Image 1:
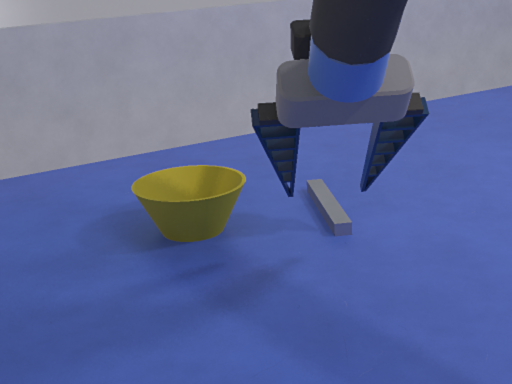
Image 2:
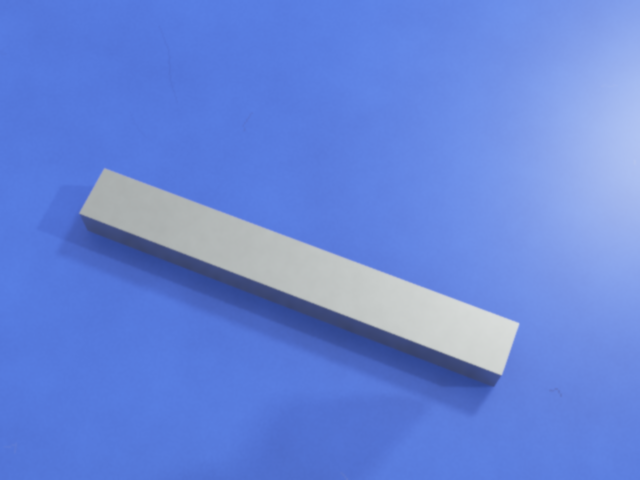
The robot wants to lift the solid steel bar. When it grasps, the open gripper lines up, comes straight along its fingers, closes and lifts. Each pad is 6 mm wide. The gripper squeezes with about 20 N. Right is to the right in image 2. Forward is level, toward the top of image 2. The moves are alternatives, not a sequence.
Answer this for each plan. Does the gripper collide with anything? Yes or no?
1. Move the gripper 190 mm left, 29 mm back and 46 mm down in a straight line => Yes
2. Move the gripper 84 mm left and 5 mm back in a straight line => No
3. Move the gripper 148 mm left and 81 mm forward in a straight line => No
